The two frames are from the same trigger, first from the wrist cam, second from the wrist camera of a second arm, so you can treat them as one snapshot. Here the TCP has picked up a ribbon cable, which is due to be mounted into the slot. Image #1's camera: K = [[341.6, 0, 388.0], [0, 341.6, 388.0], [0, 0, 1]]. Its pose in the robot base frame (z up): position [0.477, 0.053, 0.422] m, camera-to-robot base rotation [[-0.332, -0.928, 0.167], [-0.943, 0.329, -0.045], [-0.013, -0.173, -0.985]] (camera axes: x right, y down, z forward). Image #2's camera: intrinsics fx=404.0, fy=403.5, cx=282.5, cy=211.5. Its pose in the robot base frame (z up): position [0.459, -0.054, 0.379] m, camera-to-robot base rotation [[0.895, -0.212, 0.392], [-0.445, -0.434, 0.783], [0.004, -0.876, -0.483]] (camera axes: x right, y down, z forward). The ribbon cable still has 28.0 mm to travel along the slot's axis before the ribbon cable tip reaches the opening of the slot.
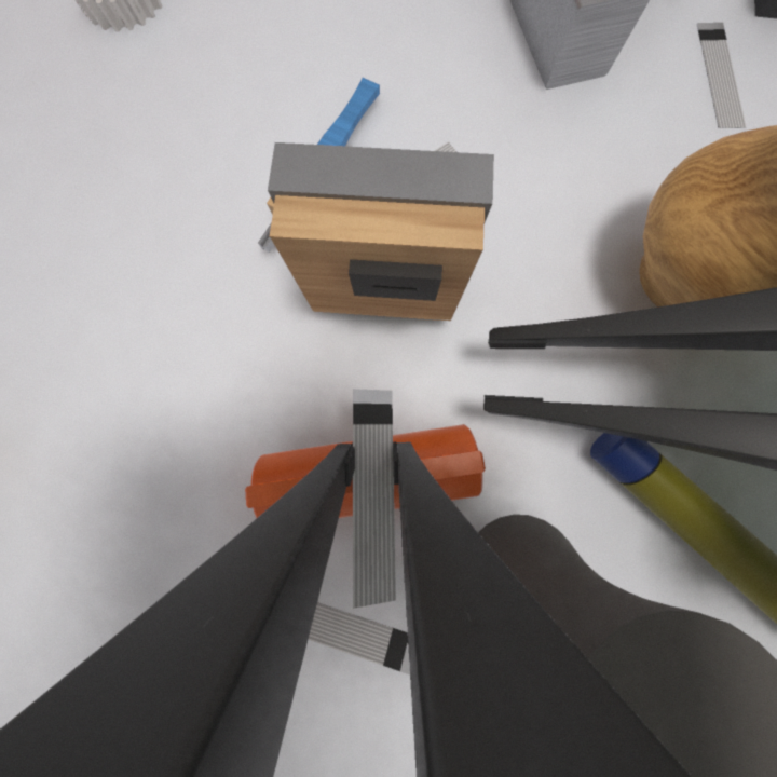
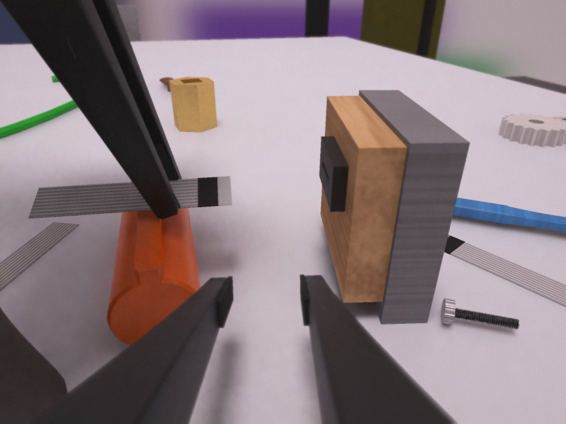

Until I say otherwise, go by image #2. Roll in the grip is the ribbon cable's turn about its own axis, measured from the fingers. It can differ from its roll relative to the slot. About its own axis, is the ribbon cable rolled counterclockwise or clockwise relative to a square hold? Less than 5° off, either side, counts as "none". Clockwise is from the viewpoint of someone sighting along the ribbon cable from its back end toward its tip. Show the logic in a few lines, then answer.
Across its tip, its midline runs from (230, 176) to (232, 204)
Square in the fingers, that would run from (230, 182) to (231, 198)
So it's rolled about 21° clockwise
Answer: clockwise
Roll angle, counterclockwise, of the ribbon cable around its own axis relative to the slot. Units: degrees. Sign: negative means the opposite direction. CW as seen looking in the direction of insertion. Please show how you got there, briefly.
Across its tip, its midline runs from (230, 176) to (232, 204)
Matched to the slot, that would run from (230, 182) to (231, 198)
So it's rolled about 21° clockwise
Answer: -21
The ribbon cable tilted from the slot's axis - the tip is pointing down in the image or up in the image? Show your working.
Tip at (231, 190)
50 mm back along its center line: (58, 201)
If it were straight, that would be at (64, 192)
The difference has a component of 7.7 px down in the image
At about 3.38 px/mm, that's 7.7 / 3.38 = 2.3 mm
Its back end leans asin(2.3 / 50) = 3° that way, so its tip points up in the image
Answer: up
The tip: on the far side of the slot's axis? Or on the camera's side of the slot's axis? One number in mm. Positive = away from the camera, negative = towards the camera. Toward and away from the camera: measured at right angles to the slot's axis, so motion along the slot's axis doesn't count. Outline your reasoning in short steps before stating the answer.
Image #2: tip at (231, 190), slot at (325, 171)
Image #1: tip at (372, 389), slot at (394, 288)
Let g be the gap along the axis, d the offset away from image #2's camera, and s the offset downward in image #2
s ≈ 5.0 mm
In image #2 it looks 28.7 mm out along the axis: 0.99 g + 0.15 d = 28.7
In image #1 it looks -4.0 mm across the axis (right is positive): -0.9 d + 0.44 s = -4.0
Solving: g = 27.9 mm, d = 6.9 mm
Answer: 6.9
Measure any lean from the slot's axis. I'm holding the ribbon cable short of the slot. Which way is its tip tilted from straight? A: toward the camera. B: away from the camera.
B
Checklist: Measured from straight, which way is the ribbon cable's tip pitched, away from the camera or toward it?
The tip is pitched 5° away from the camera.
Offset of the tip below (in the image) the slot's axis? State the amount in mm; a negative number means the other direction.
5.0
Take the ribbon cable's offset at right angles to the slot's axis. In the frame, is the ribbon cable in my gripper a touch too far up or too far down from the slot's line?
down
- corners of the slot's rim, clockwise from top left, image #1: (372, 285), (417, 288), (416, 290), (372, 287)
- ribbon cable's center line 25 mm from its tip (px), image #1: (373, 479)
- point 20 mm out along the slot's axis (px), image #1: (389, 357)
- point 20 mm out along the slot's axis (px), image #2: (256, 172)
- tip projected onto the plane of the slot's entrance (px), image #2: (322, 188)
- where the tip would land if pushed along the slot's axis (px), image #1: (380, 298)
